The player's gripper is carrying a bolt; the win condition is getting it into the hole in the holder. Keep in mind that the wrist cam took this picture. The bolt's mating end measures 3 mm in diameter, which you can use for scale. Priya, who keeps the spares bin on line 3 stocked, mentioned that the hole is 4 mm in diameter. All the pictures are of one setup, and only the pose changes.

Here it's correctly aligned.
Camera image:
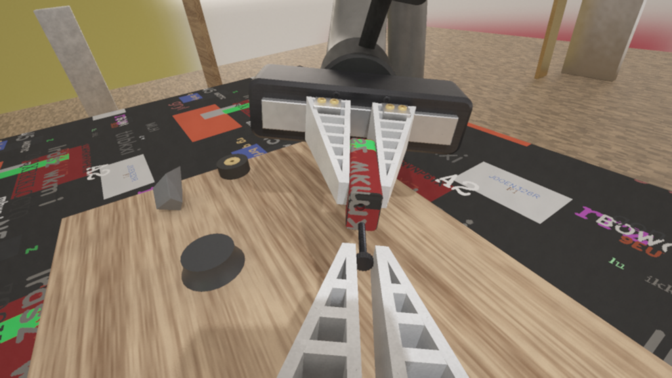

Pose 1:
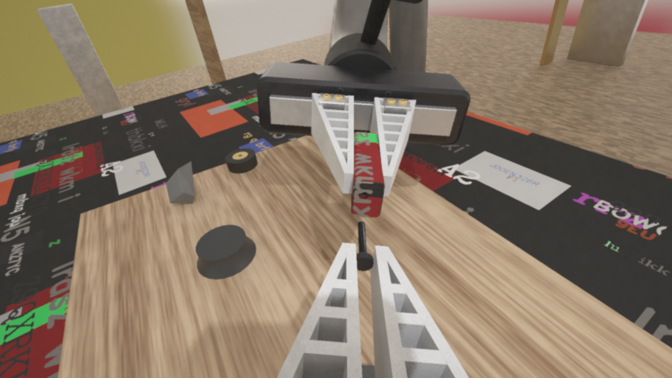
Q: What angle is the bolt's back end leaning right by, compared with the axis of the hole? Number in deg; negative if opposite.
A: 0
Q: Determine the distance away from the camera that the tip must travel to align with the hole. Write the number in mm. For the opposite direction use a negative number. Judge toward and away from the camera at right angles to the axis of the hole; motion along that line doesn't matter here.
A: 5
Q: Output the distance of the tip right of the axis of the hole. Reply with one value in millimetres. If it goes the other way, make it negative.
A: -2
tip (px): (361, 223)
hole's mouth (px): (364, 195)
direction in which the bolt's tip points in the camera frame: [0.03, -0.57, 0.82]

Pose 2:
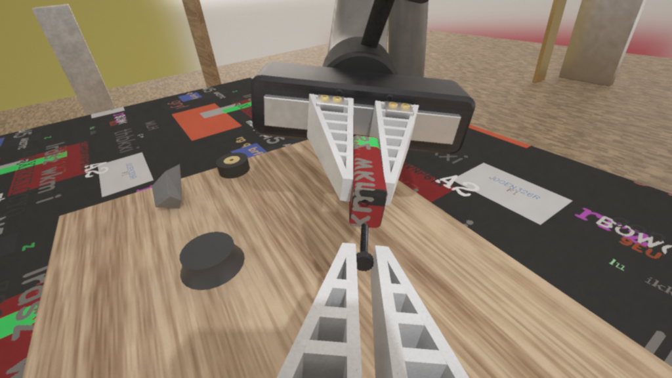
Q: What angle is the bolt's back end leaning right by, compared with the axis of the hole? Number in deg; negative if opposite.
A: -4
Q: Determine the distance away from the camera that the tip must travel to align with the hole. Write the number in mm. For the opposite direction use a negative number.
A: -2
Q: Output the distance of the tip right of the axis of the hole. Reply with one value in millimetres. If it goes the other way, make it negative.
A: -1
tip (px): (364, 225)
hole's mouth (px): (364, 203)
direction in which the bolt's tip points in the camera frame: [0.11, -0.52, 0.85]

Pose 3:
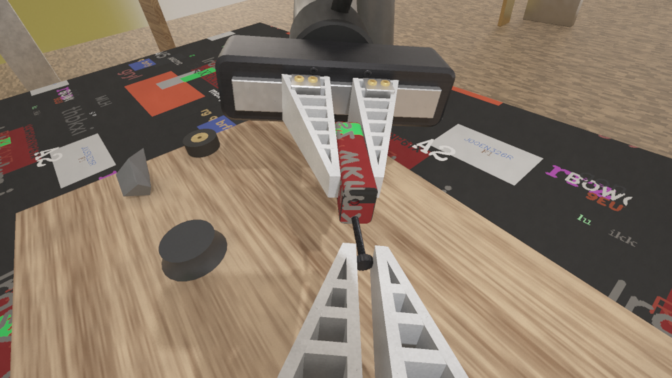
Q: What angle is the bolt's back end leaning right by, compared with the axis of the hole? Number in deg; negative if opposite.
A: 1
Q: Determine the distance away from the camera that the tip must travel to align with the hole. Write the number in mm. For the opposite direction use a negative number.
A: 0
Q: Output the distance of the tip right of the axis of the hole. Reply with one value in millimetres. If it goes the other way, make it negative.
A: -1
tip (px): (354, 218)
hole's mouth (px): (355, 202)
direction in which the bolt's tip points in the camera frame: [-0.11, -0.71, 0.70]

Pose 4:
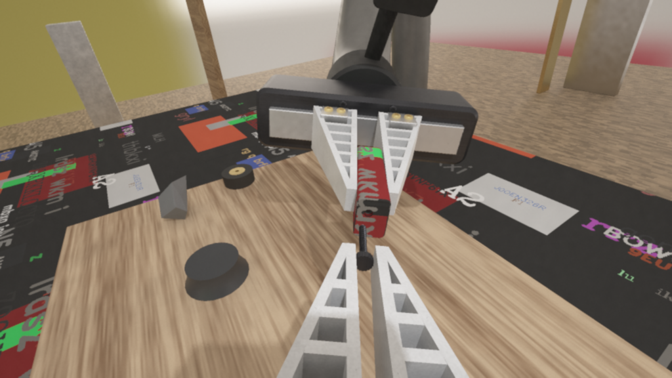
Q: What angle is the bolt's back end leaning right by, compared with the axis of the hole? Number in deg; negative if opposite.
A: 0
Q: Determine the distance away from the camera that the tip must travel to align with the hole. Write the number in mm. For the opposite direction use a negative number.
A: 1
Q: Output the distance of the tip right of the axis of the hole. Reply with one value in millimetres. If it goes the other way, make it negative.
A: -3
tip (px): (362, 227)
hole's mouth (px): (368, 213)
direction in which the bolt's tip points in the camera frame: [0.06, -0.48, 0.88]

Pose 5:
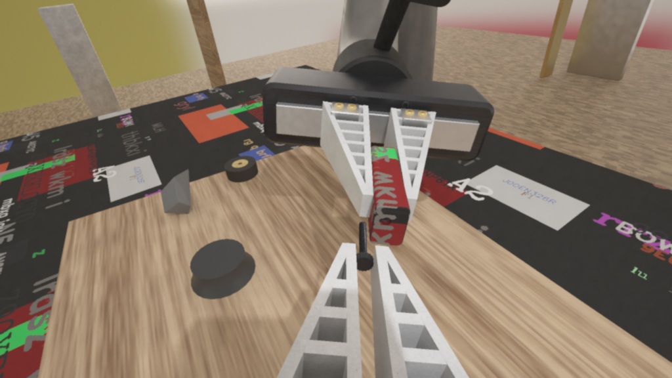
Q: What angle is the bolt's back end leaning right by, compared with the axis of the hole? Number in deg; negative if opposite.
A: -1
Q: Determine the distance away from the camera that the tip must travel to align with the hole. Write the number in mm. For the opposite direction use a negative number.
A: 2
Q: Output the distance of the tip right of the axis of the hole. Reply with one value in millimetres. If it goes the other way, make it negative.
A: -10
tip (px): (362, 224)
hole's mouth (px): (386, 221)
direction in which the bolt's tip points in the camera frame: [0.06, -0.56, 0.83]

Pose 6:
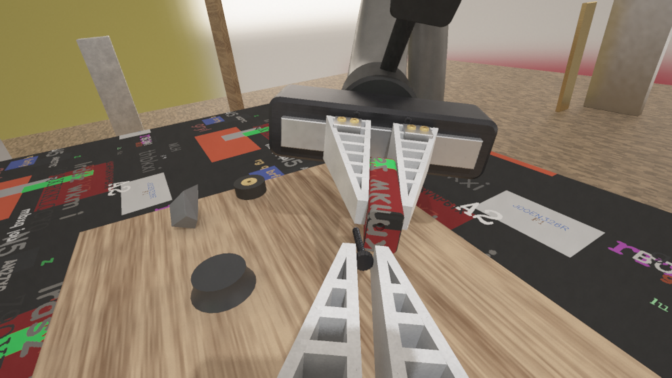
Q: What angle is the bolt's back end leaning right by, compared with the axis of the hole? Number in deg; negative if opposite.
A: 10
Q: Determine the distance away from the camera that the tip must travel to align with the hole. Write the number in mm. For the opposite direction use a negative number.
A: -1
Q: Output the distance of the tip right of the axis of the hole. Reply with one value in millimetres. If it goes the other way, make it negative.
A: -10
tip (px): (355, 230)
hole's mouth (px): (380, 226)
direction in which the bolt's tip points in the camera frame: [-0.08, -0.41, 0.91]

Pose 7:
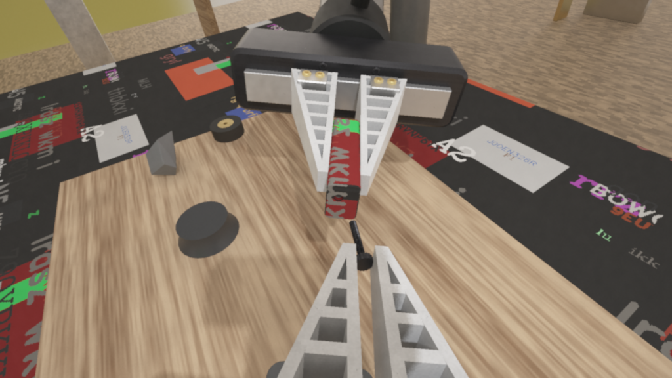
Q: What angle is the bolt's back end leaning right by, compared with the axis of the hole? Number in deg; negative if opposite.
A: 11
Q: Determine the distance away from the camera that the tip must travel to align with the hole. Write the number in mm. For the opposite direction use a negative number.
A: -1
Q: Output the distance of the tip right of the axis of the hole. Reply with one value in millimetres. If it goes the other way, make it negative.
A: 6
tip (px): (352, 222)
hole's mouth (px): (338, 197)
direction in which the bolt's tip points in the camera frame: [-0.15, -0.60, 0.79]
